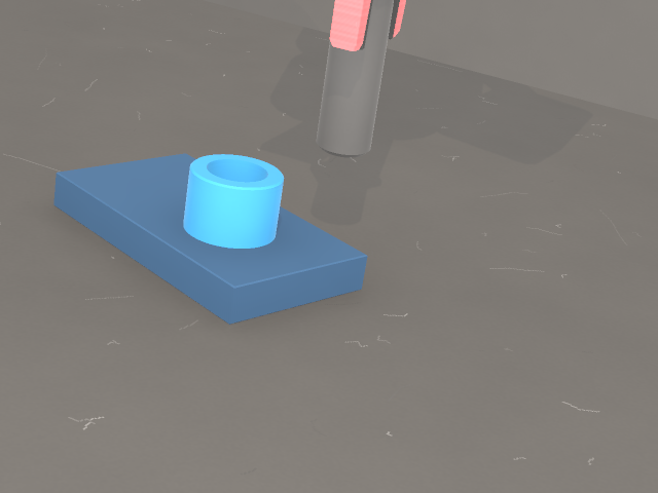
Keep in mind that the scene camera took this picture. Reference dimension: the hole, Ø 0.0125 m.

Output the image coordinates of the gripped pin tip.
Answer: [342, 148]
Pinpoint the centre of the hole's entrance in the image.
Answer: [237, 170]
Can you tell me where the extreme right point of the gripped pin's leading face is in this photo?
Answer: [365, 151]
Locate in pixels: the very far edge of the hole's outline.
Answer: [240, 160]
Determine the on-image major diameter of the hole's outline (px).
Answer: 62
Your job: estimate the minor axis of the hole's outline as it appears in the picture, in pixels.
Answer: 21
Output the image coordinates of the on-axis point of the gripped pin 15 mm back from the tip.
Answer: [352, 83]
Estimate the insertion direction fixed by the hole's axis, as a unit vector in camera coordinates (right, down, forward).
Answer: [-0.15, 0.91, 0.39]
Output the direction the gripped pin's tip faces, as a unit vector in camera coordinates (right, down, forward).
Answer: [-0.13, 0.89, 0.44]
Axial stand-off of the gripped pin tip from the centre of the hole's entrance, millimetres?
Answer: 1.0 mm
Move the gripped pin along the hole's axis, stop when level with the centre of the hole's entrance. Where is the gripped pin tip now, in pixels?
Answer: [342, 153]
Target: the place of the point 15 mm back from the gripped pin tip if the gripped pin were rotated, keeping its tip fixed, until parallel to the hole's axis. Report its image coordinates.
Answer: [353, 82]
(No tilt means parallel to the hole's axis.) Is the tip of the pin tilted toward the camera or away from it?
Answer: away
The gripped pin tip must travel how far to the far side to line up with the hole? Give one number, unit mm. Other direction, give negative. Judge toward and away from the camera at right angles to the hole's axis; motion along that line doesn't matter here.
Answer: -20.4
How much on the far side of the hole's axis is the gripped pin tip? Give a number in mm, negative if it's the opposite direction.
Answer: +20.4
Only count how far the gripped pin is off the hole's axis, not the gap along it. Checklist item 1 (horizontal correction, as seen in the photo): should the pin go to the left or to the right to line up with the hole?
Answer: Left
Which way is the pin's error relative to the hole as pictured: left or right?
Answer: Right
